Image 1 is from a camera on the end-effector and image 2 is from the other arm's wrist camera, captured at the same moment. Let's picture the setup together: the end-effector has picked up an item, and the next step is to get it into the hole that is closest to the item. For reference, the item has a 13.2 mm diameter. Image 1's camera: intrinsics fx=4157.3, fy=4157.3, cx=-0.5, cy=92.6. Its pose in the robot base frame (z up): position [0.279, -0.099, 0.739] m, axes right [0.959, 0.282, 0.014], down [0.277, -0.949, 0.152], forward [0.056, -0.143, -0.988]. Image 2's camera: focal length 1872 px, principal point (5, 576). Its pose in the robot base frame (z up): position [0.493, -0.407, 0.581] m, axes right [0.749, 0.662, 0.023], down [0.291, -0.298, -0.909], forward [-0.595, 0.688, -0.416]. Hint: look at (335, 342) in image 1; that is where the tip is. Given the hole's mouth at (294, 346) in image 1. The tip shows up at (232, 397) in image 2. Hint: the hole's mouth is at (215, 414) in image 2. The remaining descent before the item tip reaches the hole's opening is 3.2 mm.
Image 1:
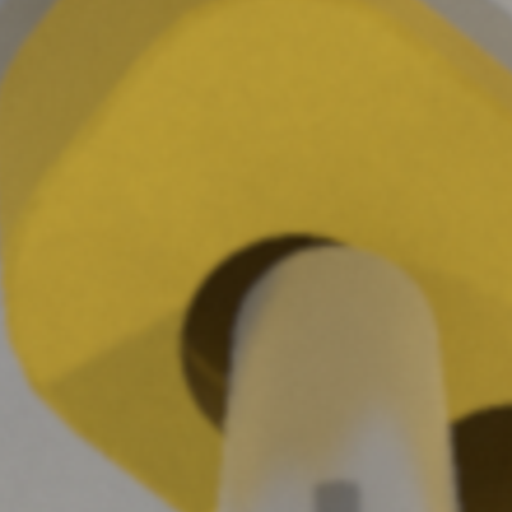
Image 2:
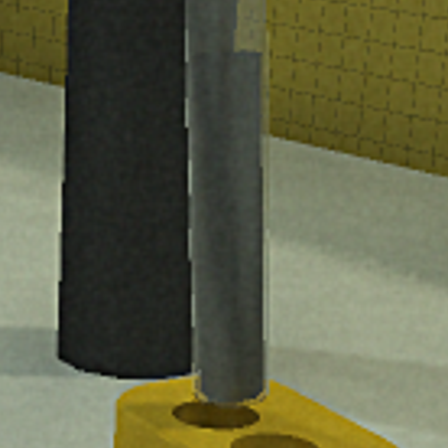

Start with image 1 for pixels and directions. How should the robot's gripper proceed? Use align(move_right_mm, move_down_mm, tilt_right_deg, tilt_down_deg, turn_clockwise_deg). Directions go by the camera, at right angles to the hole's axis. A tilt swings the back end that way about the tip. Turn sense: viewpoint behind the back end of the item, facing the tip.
align(-2.4, 0.9, 5, 0, 0)
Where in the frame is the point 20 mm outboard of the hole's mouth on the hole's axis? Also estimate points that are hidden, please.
(322, 416)
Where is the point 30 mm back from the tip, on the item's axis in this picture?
(337, 455)
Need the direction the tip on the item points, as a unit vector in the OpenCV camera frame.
[0.08, -0.16, 0.98]
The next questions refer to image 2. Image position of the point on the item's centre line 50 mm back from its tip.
(227, 104)
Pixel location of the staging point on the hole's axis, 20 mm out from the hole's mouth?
(224, 302)
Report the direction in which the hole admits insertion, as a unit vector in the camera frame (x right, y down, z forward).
[-0.02, 0.91, 0.42]
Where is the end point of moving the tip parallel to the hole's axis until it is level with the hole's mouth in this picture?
(230, 415)
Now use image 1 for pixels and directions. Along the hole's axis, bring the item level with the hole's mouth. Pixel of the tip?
(331, 332)
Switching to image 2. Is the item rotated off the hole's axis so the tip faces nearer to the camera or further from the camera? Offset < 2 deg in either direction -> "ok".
ok
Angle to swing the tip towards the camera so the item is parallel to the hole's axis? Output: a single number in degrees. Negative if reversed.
-1
